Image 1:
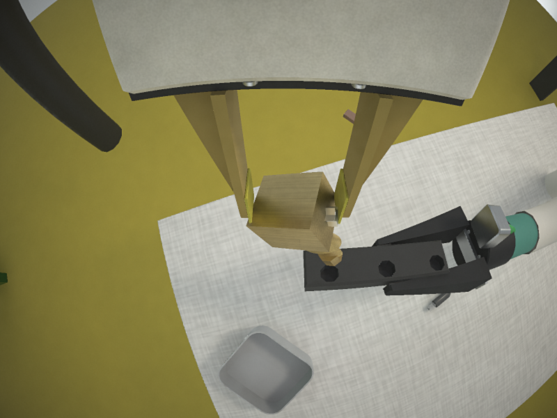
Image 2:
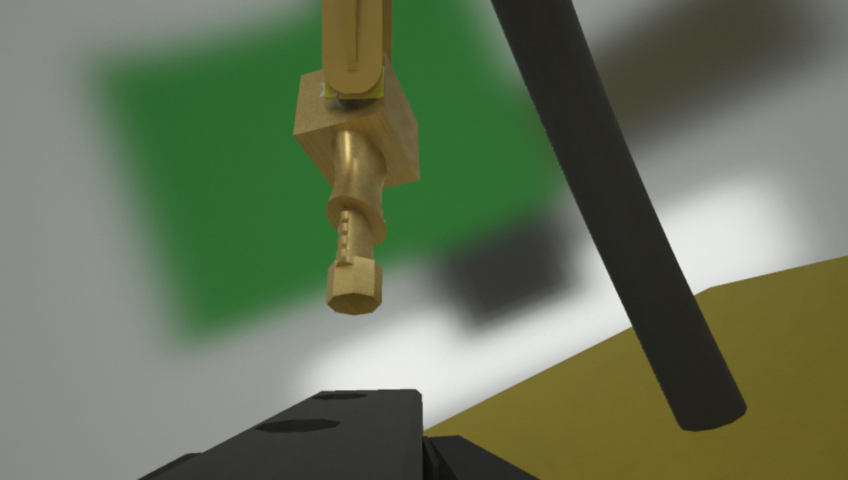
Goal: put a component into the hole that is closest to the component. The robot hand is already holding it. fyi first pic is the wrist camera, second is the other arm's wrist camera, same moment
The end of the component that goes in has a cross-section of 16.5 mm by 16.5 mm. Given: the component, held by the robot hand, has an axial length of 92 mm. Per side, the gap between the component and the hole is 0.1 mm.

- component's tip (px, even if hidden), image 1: (332, 256)
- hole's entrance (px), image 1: (329, 273)
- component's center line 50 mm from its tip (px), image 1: (311, 231)
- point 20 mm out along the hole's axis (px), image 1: (331, 265)
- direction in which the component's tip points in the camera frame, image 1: [0.45, 0.50, 0.74]
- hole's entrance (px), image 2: (339, 396)
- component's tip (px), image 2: (353, 304)
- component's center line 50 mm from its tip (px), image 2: (359, 181)
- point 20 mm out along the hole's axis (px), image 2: (340, 331)
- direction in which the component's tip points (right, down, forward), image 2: [0.03, 0.85, -0.53]
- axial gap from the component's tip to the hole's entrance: 28 mm
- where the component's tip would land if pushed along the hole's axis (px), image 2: (353, 396)
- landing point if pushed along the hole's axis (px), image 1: (330, 268)
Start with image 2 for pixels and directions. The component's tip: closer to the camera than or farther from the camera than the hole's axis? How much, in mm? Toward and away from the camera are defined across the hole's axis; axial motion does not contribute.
closer, 2 mm
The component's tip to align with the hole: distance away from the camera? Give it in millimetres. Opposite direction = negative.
+2
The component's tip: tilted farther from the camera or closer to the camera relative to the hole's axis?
closer
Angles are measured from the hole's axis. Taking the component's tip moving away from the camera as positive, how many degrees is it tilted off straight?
-22°
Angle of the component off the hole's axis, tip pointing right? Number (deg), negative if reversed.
-2
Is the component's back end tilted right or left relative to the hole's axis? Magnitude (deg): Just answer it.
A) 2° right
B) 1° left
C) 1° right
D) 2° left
A
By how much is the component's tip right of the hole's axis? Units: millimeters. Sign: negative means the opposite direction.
+4
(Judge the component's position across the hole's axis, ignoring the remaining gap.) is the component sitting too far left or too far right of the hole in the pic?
too far right
